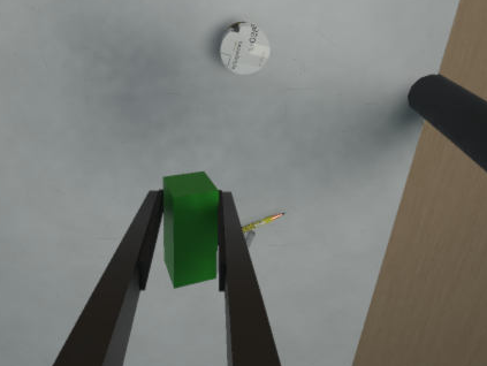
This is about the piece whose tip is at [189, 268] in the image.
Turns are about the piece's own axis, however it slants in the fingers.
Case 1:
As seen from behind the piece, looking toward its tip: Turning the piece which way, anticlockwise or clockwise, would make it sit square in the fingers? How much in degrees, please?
clockwise, 20°
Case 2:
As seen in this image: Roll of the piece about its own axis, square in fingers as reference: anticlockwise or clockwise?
anticlockwise
